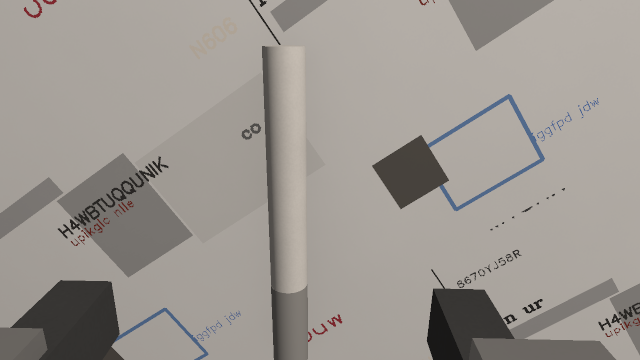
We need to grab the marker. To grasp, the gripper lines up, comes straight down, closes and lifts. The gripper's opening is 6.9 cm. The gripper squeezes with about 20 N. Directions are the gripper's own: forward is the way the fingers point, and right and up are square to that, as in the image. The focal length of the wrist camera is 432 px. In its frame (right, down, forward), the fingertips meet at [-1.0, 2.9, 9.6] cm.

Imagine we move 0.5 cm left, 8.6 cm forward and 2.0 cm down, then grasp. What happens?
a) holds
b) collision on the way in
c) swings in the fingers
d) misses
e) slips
a

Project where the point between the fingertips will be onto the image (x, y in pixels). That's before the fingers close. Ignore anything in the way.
[283, 224]

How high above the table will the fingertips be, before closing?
0.6 cm

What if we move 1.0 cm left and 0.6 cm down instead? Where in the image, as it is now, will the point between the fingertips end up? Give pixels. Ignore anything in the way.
[228, 332]

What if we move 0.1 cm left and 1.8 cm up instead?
[264, 234]

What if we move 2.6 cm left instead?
[157, 306]

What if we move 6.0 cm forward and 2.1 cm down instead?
[292, 259]

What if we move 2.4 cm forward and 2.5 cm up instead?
[282, 169]

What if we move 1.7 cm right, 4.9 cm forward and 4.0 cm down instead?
[337, 320]

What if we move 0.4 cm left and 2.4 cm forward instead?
[267, 254]

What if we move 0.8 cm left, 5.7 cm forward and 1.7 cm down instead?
[268, 251]
